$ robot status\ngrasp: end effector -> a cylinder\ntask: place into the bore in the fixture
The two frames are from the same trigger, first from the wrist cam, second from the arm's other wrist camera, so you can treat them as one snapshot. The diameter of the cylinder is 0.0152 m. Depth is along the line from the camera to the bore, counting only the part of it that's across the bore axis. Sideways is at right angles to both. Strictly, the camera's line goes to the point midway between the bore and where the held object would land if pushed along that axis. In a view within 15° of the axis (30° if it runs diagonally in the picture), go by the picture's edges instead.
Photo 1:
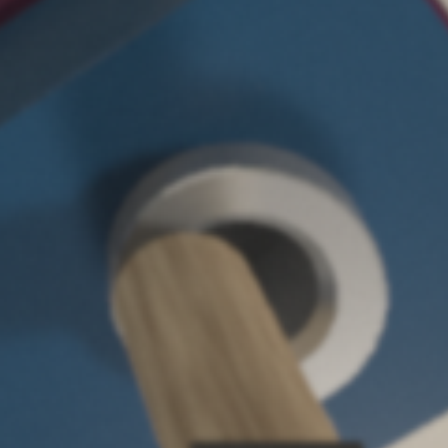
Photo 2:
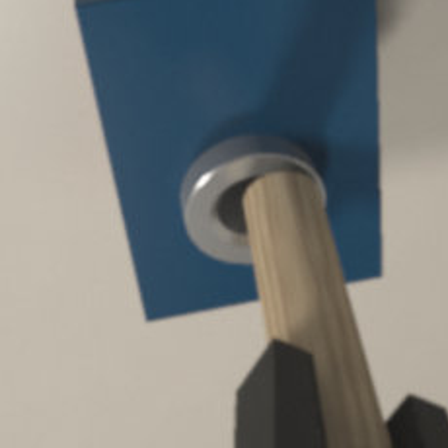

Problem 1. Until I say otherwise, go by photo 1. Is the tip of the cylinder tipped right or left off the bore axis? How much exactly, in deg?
left, 8°
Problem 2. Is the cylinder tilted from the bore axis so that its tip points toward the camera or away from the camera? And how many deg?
toward, 4°
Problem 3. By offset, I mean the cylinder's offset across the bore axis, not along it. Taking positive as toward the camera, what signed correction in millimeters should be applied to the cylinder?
-2.7 mm
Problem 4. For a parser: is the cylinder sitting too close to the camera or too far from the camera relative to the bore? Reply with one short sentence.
It is too close to the camera.
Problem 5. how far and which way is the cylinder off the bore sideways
6.9 mm left
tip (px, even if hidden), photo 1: [179, 287]
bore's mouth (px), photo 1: [247, 295]
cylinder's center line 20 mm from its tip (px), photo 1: [228, 401]
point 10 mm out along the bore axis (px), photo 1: [260, 346]
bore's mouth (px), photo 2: [256, 212]
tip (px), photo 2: [280, 191]
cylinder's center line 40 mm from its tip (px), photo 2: [323, 386]
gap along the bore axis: 1.0 mm
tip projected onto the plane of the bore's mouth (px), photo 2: [278, 188]
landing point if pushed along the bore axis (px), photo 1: [178, 283]
